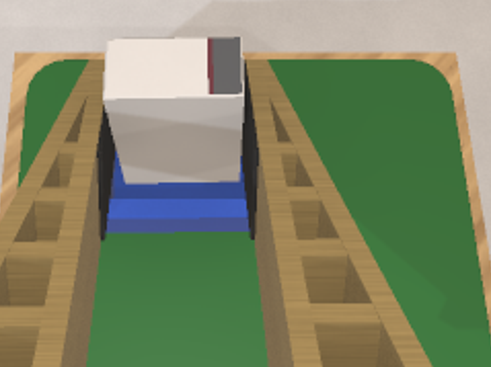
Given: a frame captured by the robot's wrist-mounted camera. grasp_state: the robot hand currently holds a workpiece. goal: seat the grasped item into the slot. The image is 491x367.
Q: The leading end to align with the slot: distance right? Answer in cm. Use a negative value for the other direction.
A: -0.02
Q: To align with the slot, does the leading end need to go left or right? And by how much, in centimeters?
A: 0.02 cm left
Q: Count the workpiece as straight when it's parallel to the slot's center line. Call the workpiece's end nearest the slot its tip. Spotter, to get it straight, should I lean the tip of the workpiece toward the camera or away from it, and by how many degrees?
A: Away from the camera, 4°
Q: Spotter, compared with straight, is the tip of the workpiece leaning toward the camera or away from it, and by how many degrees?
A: Toward the camera, 4°
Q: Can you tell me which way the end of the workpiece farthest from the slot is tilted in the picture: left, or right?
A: Left
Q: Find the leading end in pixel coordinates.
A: (182, 156)
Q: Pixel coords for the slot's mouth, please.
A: (181, 157)
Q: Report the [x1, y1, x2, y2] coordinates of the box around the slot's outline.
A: [109, 118, 252, 199]
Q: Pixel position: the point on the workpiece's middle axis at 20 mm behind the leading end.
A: (178, 117)
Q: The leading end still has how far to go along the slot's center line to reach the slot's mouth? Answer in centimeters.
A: 0.18 cm
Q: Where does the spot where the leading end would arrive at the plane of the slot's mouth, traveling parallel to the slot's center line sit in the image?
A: (182, 159)
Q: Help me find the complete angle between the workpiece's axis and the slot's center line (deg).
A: 4
